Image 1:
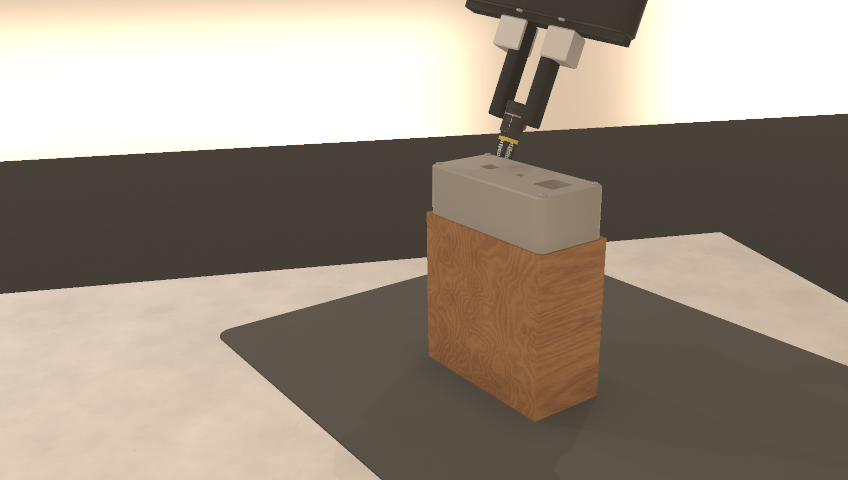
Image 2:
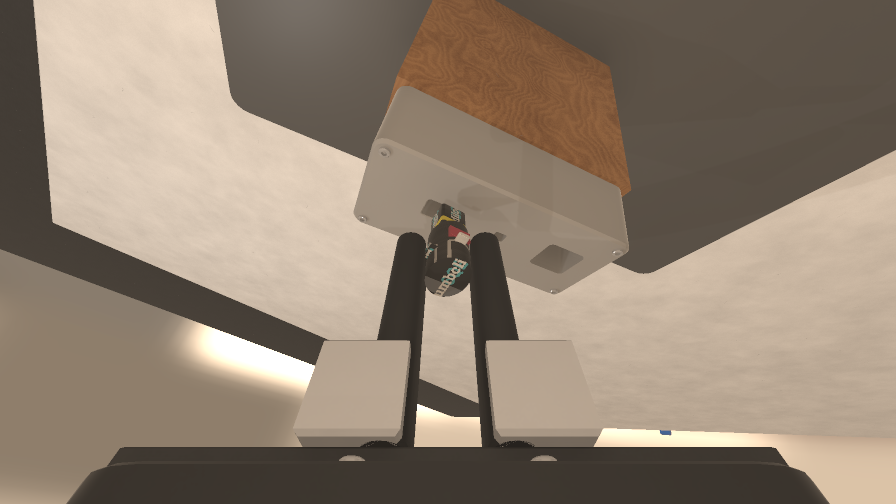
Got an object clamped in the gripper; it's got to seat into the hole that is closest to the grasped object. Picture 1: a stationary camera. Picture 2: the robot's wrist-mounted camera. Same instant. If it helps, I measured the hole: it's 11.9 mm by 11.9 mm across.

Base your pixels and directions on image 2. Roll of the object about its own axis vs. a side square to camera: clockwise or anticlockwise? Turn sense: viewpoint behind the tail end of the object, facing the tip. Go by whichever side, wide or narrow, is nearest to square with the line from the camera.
Clockwise
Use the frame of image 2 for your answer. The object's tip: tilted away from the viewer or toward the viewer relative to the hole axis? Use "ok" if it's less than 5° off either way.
Away
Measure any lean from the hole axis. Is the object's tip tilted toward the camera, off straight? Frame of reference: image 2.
No.
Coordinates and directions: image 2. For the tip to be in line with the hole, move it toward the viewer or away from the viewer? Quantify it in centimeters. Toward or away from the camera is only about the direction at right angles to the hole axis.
0.7 cm away
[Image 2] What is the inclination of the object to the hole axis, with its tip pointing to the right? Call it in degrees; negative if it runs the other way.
-6
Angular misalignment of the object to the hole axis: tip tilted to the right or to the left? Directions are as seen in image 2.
Left
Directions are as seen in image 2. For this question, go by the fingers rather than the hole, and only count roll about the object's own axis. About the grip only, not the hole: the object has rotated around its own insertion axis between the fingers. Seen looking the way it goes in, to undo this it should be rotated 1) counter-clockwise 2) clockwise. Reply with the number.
1
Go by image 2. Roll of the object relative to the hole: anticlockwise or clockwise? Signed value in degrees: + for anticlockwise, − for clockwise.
-5
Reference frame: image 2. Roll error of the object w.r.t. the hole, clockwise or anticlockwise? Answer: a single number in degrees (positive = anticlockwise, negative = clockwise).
-5
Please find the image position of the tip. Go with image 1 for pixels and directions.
(502, 157)
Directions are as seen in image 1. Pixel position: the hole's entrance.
(491, 166)
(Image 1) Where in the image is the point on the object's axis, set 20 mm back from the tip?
(511, 131)
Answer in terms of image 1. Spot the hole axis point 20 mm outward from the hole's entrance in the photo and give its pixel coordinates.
(491, 140)
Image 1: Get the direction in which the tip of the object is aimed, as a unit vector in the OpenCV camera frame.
[-0.30, 0.95, 0.12]
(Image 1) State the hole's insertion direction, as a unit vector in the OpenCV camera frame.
[0.01, 0.95, 0.32]
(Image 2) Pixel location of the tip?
(448, 215)
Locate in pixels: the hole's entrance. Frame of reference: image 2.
(436, 211)
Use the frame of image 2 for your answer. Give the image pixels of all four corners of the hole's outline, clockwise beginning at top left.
(428, 199), (452, 208), (443, 222), (420, 213)
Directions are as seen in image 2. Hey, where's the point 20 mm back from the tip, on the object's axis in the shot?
(448, 241)
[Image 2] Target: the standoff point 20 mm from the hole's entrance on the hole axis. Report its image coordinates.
(427, 245)
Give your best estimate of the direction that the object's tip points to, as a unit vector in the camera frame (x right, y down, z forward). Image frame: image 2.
[0.00, -0.60, 0.80]
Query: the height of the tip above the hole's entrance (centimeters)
0.7
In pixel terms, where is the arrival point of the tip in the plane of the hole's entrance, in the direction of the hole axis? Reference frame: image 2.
(450, 204)
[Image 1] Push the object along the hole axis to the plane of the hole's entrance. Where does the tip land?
(502, 165)
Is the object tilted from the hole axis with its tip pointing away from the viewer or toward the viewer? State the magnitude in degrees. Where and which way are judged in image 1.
13° toward
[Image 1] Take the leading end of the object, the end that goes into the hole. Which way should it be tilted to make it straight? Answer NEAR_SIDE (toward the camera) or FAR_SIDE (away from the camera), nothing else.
FAR_SIDE
